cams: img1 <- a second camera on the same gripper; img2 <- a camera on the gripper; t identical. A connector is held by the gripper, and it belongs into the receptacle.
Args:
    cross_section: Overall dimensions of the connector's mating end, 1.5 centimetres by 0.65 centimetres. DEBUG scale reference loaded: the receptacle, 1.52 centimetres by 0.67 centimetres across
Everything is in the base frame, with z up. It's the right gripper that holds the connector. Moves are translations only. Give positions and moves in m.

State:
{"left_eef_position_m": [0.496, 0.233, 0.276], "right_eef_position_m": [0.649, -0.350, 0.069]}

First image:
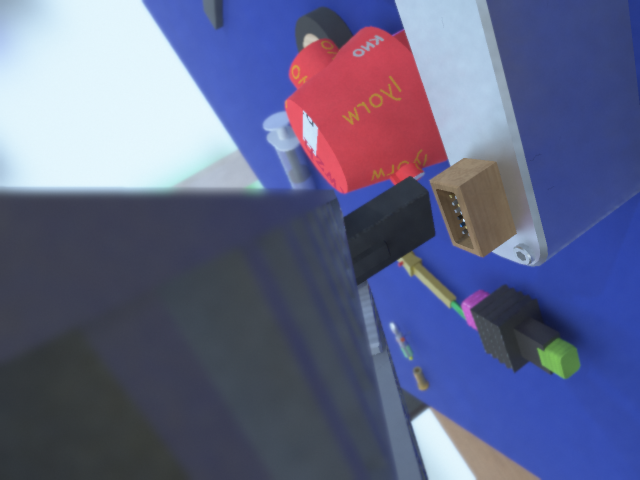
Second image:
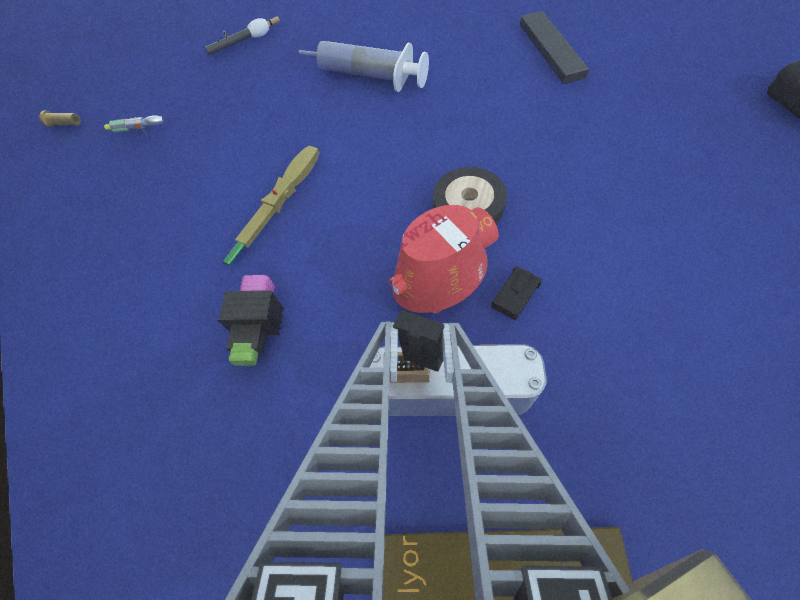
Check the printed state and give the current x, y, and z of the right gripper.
[0.649, -0.350, 0.069]
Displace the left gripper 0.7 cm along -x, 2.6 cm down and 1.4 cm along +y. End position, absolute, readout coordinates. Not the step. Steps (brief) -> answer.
Now at [0.496, 0.233, 0.276]
Move by [-0.007, 0.014, -0.026]
x: 0.496 - 0.007 = 0.489
y: 0.233 + 0.014 = 0.247
z: 0.276 - 0.026 = 0.250
Final answer: [0.489, 0.247, 0.250]
